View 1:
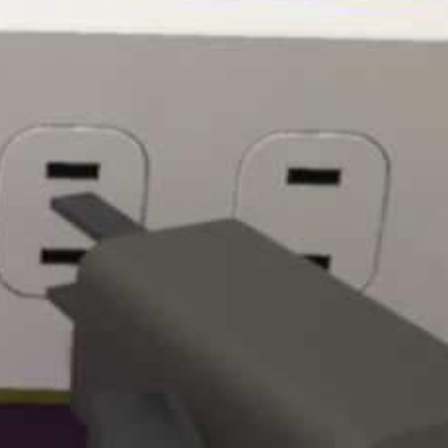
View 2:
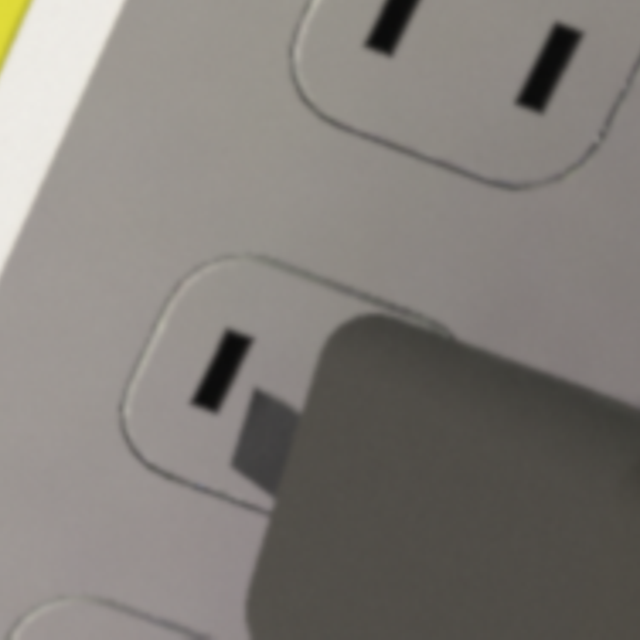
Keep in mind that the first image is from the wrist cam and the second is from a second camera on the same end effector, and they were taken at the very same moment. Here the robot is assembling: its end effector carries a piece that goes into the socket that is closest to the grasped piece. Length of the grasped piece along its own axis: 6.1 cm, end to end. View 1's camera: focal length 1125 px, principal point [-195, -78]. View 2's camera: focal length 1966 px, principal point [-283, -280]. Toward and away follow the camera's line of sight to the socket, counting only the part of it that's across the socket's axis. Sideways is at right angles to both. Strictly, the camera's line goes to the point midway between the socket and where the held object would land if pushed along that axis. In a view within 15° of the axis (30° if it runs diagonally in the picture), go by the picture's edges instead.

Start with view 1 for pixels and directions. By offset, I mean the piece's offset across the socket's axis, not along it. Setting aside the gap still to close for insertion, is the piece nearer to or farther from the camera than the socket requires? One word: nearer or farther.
farther
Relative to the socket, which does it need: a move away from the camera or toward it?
toward
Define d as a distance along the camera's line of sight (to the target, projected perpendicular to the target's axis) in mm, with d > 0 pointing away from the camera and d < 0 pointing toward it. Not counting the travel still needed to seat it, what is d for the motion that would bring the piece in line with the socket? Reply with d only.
-0.9
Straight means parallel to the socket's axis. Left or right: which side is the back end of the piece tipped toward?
Right
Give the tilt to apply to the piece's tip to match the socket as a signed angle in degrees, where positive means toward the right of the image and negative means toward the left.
+18.6°
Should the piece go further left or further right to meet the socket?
right
